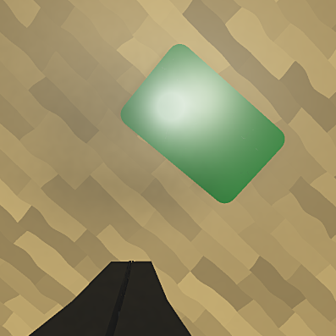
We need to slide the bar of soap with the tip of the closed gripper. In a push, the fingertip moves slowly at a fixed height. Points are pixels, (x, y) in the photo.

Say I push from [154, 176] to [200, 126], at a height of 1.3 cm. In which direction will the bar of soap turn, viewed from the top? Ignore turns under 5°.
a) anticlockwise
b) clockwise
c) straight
c
